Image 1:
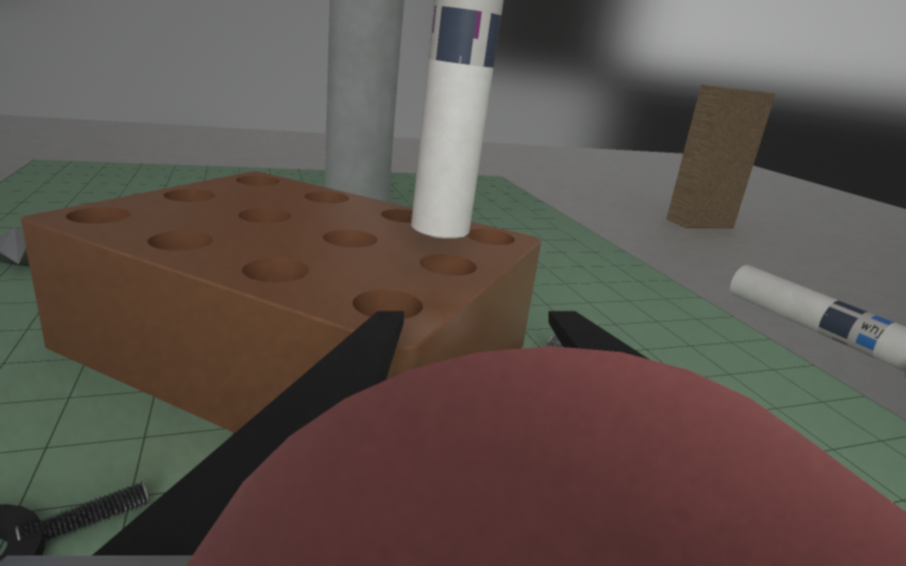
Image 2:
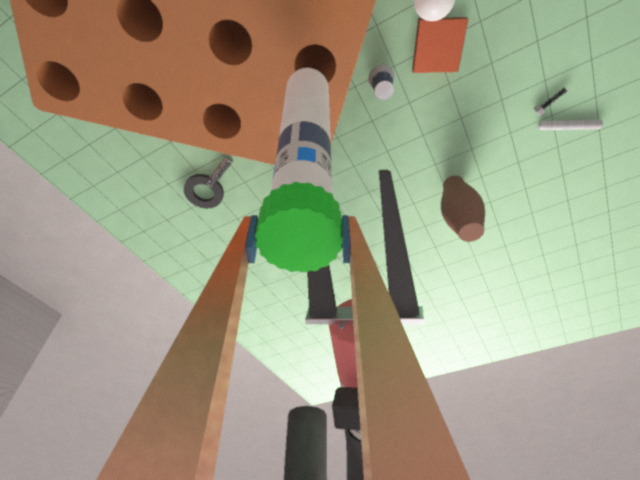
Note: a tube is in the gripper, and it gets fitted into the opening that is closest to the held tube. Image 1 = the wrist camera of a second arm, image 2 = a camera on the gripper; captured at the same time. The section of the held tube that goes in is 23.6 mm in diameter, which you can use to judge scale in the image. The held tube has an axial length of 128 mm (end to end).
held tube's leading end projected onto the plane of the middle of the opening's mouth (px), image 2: (308, 77)
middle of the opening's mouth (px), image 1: (448, 264)
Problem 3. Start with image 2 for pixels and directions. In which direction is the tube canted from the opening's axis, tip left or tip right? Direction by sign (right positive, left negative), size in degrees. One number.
-1
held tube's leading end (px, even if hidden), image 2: (307, 88)
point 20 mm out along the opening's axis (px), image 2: (314, 79)
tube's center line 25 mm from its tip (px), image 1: (447, 168)
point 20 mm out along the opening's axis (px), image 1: (453, 219)
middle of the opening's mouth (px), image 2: (315, 66)
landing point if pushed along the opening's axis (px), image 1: (436, 268)
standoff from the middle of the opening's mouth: 0.0166 m
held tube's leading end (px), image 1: (440, 229)
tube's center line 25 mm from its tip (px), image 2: (306, 108)
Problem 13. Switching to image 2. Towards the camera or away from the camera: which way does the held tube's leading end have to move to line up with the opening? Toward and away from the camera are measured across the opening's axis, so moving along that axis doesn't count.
towards
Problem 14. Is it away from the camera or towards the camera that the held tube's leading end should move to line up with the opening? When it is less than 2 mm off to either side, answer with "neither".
towards
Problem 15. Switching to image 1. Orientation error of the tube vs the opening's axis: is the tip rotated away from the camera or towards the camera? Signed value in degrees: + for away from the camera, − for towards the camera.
0
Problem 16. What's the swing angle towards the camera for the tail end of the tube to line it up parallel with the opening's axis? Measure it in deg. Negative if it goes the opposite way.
0
